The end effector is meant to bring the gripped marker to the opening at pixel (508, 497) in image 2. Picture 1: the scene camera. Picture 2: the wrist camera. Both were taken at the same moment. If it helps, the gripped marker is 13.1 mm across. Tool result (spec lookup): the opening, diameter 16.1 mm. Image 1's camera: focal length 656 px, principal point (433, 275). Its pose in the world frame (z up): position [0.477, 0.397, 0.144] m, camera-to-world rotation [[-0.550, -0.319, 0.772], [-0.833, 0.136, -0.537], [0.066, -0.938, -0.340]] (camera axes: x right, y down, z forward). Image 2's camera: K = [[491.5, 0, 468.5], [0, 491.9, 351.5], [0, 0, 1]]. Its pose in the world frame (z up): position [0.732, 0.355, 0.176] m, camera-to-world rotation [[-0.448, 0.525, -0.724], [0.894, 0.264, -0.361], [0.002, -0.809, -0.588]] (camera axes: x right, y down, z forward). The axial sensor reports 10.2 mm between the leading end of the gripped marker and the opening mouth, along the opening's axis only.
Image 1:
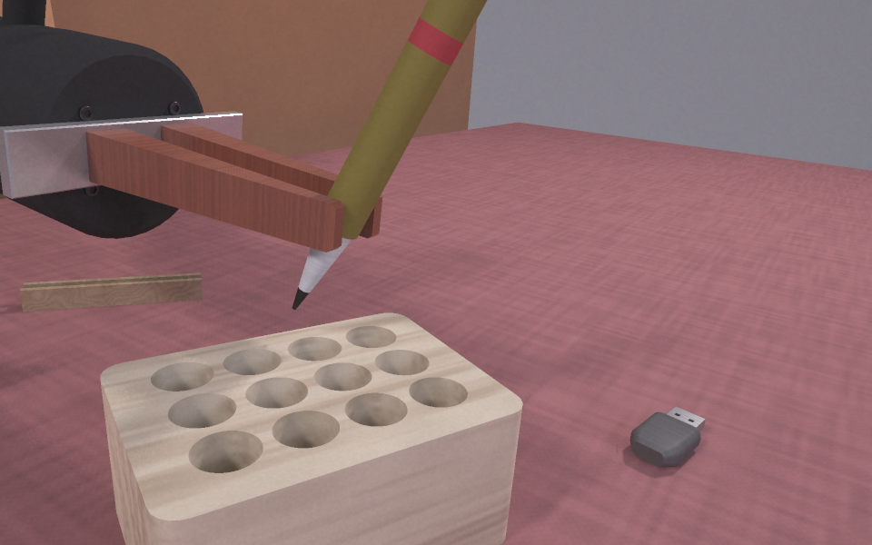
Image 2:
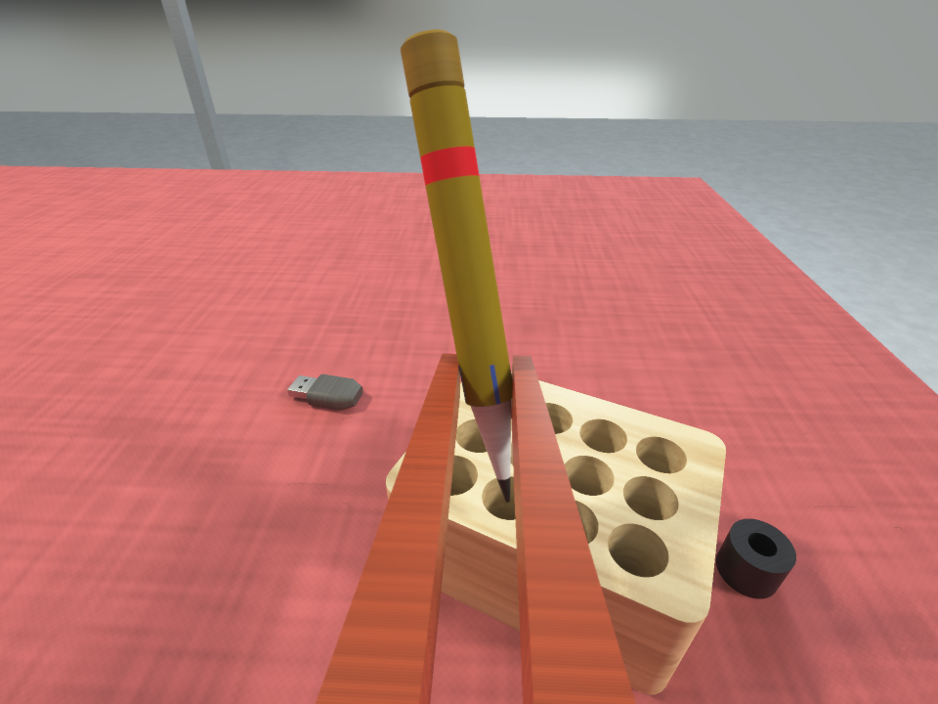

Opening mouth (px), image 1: (314, 348)
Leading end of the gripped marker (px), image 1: (294, 308)
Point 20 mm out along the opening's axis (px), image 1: (315, 286)
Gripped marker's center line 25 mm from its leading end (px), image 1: (329, 241)
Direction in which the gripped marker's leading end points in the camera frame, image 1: [-0.49, 0.80, 0.34]
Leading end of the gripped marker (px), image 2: (507, 501)
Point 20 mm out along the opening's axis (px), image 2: (511, 451)
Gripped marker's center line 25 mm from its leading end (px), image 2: (493, 416)
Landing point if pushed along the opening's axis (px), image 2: (506, 523)
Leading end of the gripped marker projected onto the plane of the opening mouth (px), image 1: (294, 338)
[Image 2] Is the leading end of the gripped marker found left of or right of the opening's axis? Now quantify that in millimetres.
0.1 mm left
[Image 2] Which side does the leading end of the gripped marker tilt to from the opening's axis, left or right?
Right
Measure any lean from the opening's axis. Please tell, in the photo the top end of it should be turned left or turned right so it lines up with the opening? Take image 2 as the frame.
right
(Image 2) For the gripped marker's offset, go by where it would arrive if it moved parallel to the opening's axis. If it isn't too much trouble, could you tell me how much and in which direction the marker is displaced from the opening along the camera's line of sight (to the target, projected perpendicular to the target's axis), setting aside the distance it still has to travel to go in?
9.3 mm toward the camera
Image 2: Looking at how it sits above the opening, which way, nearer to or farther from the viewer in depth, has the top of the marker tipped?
Away from the viewer
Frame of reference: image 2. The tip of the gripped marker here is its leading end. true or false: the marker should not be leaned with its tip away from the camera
false
